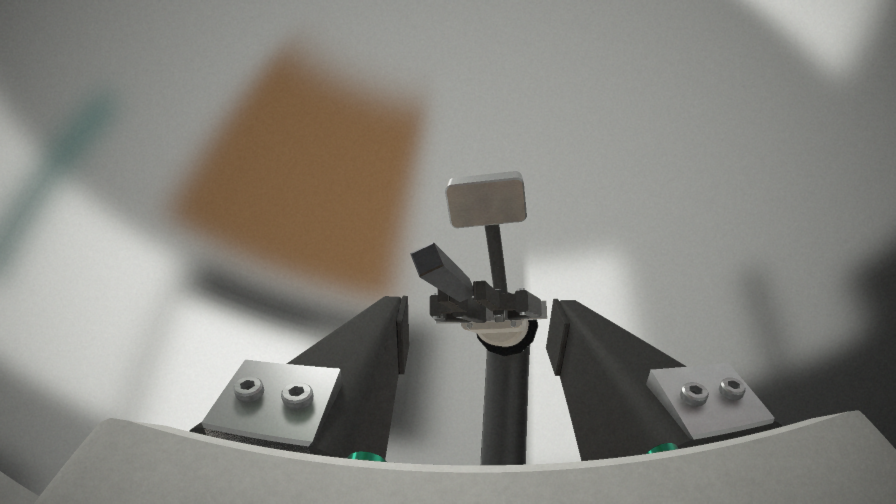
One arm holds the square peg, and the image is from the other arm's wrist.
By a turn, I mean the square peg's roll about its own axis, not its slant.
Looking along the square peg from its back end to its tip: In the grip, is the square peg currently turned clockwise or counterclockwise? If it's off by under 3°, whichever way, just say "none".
clockwise
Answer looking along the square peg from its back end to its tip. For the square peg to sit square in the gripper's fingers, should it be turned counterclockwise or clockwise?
counterclockwise
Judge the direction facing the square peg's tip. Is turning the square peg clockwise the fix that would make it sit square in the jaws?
yes
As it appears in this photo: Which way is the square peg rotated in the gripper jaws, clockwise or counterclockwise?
counterclockwise
